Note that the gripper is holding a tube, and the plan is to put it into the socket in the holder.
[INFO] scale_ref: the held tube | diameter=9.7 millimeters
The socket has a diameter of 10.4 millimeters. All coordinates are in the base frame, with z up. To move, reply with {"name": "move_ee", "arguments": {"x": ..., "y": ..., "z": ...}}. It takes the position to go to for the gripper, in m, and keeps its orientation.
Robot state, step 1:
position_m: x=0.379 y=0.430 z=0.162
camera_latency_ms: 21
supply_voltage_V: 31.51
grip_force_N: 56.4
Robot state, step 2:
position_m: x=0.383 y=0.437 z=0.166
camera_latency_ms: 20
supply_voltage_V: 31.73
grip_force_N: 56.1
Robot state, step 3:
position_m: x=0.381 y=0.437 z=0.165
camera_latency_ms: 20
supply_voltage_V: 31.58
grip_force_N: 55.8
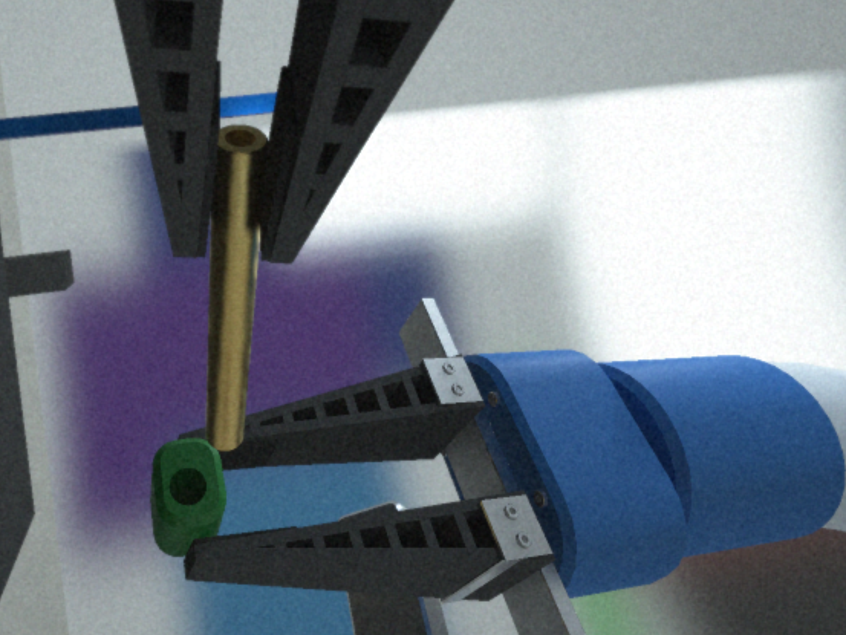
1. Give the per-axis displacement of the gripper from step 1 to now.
x=0.002 y=0.007 z=0.003
